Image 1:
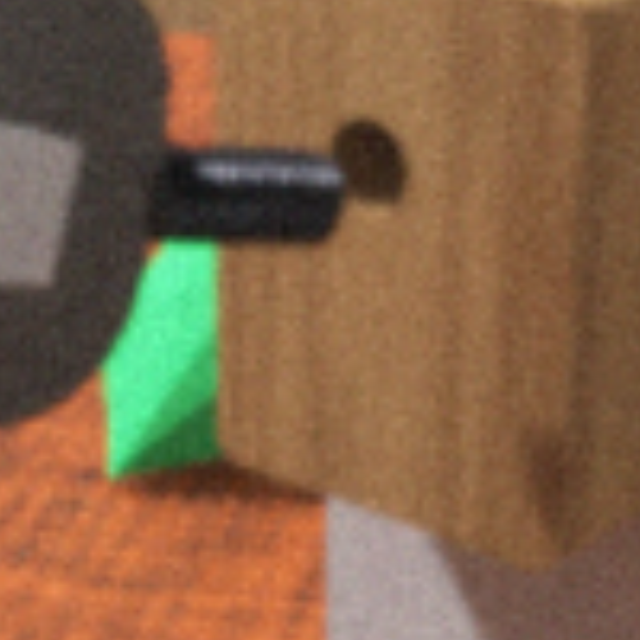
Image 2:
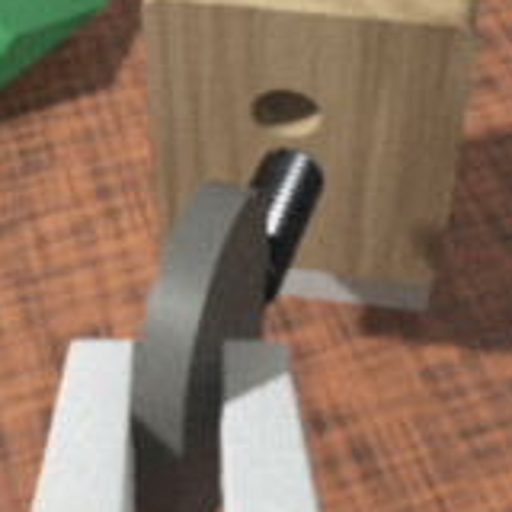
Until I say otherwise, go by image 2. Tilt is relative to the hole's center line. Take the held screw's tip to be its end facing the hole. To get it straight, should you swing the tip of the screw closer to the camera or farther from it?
closer
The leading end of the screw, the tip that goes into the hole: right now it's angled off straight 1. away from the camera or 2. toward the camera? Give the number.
1
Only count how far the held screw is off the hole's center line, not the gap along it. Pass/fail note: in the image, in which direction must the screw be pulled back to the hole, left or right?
Left
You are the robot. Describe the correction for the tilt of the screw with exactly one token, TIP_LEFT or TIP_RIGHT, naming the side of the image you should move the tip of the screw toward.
TIP_LEFT
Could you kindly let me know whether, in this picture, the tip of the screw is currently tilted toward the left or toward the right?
The tip is tilted toward the right.
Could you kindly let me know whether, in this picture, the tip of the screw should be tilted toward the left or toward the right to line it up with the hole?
The tip should be tilted toward the left.
